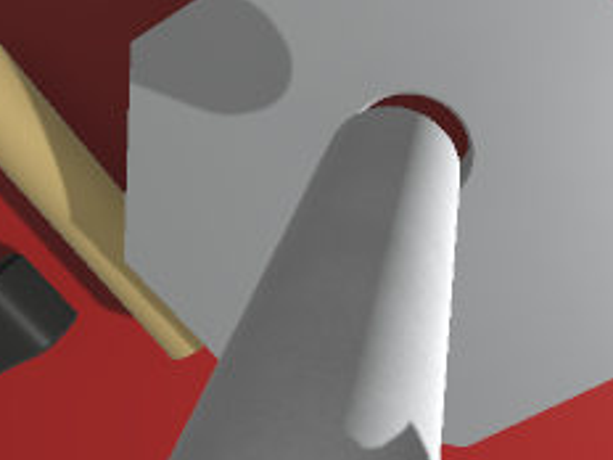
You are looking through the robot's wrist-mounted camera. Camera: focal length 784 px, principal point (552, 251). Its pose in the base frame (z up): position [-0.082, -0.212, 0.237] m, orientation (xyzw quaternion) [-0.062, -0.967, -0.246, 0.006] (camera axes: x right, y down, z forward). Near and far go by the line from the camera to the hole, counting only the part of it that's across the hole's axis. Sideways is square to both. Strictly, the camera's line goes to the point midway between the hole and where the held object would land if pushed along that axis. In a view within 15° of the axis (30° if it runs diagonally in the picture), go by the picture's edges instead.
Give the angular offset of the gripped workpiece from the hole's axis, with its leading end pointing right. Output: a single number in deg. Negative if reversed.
-1.7
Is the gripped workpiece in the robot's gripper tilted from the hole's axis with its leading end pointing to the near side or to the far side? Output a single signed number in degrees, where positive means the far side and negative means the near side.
1.2
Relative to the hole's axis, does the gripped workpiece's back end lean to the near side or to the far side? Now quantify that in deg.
1.2° to the near side
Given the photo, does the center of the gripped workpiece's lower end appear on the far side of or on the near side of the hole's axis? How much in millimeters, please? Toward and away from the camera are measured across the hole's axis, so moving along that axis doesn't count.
5.6 mm to the near side
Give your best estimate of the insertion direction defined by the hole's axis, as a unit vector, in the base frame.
[0.00, 0.00, -1.00]
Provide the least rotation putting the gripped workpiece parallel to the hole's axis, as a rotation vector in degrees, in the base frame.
[0, 2, 0]
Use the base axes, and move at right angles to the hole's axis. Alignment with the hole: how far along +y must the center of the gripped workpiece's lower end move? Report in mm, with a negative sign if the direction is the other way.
6.2
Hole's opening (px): (411, 151)
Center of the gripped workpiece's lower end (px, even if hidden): (394, 167)
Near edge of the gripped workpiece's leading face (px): (411, 116)
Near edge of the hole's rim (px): (429, 98)
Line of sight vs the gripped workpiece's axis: 22.6°
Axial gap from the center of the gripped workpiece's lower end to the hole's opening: 26.5 mm
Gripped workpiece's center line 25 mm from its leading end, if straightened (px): (377, 213)
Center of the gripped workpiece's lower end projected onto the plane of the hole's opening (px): (407, 129)
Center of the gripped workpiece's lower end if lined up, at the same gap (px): (398, 191)
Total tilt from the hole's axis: 2.1°
